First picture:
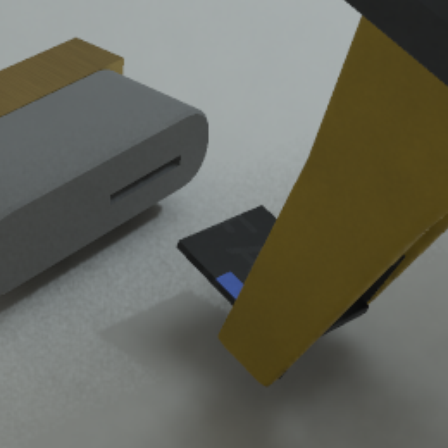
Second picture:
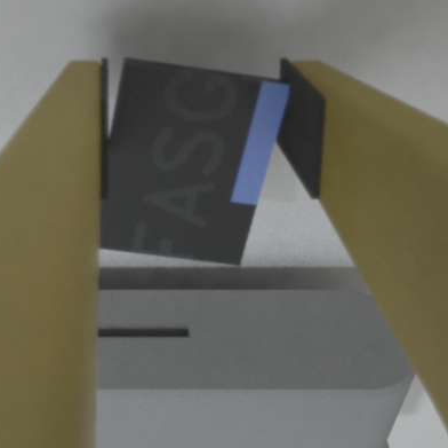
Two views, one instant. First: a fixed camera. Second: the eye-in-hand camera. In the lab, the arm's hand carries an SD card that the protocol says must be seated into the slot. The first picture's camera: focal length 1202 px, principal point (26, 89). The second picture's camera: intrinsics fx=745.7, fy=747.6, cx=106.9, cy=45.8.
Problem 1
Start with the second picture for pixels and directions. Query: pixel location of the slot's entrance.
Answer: (122, 330)
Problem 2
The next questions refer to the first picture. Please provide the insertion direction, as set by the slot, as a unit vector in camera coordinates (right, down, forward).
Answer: [-0.70, -0.34, 0.63]
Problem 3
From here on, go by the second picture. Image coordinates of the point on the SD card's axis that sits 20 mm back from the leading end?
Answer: (190, 144)
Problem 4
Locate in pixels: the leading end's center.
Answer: (164, 253)
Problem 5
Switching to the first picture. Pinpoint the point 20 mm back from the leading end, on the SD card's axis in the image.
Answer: (284, 289)
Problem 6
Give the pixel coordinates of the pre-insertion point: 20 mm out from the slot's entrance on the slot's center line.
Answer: (216, 215)
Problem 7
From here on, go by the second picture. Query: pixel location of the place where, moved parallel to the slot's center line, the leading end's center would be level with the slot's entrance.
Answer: (158, 346)
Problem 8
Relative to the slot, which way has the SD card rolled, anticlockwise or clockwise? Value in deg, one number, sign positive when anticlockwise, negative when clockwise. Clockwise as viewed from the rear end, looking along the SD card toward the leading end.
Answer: 0
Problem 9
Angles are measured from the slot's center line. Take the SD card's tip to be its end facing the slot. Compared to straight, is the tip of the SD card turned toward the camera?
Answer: Yes
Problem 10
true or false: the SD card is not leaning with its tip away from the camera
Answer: true
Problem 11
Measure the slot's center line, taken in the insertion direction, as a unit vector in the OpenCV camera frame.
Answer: [0.00, 0.81, 0.58]
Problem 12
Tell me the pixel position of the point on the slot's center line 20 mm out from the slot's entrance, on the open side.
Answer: (123, 259)
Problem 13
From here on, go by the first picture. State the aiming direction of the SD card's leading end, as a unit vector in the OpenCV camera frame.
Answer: [-0.56, -0.58, 0.59]
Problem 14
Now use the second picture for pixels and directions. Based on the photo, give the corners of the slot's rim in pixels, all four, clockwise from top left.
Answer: (54, 323), (189, 323), (190, 337), (53, 337)
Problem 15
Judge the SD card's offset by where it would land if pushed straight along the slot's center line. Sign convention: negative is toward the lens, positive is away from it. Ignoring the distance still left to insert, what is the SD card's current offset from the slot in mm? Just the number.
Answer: -2.8
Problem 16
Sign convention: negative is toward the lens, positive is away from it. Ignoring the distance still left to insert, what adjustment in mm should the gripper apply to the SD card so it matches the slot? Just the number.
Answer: 2.8
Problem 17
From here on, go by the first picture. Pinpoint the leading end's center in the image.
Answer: (219, 225)
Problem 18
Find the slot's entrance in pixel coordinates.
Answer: (146, 179)
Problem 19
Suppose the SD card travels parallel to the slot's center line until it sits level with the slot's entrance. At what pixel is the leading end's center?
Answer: (128, 178)
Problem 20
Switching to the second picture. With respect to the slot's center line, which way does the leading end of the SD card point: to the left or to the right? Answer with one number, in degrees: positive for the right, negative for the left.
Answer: -8
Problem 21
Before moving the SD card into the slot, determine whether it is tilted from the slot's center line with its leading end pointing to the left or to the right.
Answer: Left
